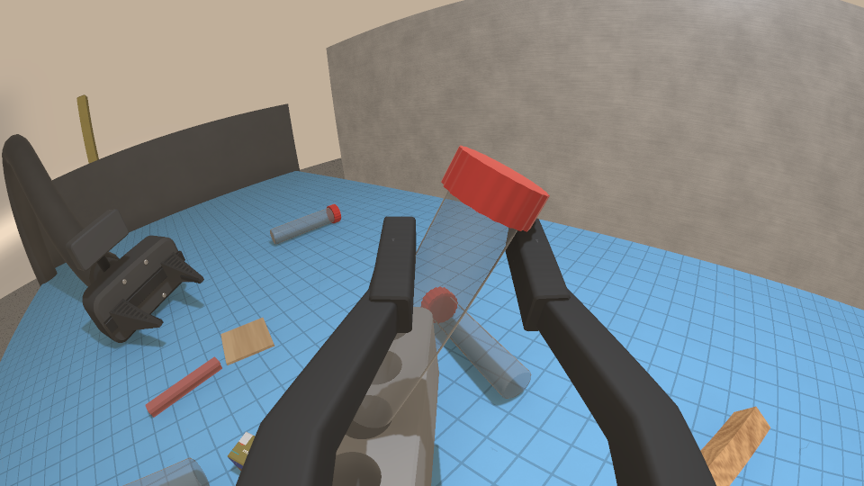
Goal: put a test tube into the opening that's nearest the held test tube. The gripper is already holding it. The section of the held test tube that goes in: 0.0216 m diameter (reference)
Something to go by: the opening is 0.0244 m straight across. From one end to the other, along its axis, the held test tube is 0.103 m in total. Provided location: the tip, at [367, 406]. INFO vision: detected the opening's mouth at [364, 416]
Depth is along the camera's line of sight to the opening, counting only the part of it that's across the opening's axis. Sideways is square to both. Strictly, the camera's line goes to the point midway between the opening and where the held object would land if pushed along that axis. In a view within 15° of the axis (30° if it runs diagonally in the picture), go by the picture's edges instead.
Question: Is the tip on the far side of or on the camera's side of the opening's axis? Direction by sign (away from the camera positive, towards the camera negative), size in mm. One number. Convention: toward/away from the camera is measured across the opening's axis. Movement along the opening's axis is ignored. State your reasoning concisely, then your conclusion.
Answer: Tip at [367, 406], opening at [364, 416]
Gap along the axis ≈ 10.4 mm
Pushed straight in, it lands at [373, 420]
Its miss has a component of 7.1 px towards the camera
Scale that way ≈ 1.81 px/mm
Offset = 7.1 / 1.81 = 3.9 mm
Final answer: -3.9
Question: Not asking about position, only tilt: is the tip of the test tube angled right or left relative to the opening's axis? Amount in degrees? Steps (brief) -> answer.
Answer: Tip at [367, 406]
50 mm back along its center line: [419, 320]
If it were straight, that would be at [335, 308]
The difference has a component of 75.5 px right
At about 3.15 px/mm, that's 75.5 / 3.15 = 24.0 mm
Its back end leans asin(24.0 / 50) = 29° that way, so its tip points left
Final answer: left, 29 degrees
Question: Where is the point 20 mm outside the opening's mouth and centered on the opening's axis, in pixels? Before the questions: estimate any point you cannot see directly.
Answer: [353, 386]
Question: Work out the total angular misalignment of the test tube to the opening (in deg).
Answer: 31 degrees
